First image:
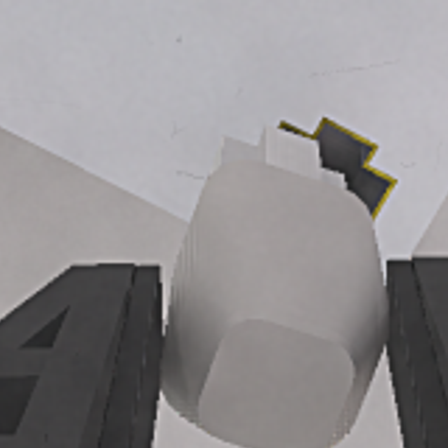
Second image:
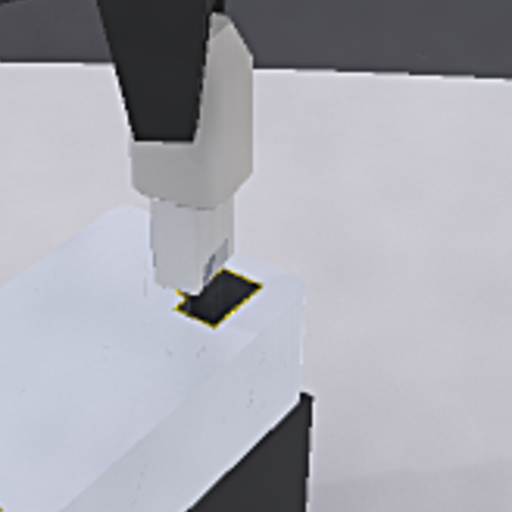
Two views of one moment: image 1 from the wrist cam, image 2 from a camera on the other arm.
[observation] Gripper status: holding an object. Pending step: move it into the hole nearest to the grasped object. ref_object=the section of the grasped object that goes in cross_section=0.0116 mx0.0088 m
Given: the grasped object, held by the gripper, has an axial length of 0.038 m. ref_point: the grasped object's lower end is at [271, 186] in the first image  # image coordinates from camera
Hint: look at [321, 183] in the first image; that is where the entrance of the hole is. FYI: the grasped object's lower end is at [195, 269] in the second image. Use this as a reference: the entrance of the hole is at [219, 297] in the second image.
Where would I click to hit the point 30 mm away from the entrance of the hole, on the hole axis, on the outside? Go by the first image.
[327, 326]

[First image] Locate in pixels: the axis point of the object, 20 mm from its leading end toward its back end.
[273, 276]

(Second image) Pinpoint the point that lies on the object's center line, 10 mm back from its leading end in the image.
[193, 210]

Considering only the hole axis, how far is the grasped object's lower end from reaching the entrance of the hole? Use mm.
8.2 mm

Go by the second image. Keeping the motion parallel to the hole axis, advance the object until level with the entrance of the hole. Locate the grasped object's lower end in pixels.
[195, 314]

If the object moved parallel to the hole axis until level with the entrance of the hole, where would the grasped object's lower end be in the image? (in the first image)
[272, 155]

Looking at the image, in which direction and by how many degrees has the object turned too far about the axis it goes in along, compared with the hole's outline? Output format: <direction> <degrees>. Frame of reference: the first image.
counterclockwise 9

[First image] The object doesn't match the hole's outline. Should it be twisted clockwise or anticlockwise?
clockwise

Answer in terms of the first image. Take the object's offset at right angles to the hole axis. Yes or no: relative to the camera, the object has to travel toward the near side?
No

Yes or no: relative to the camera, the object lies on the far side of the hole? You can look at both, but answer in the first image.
No

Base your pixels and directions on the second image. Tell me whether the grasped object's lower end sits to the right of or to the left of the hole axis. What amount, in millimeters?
Left, 3.5 mm

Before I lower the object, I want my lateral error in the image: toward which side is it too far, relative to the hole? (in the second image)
The left.
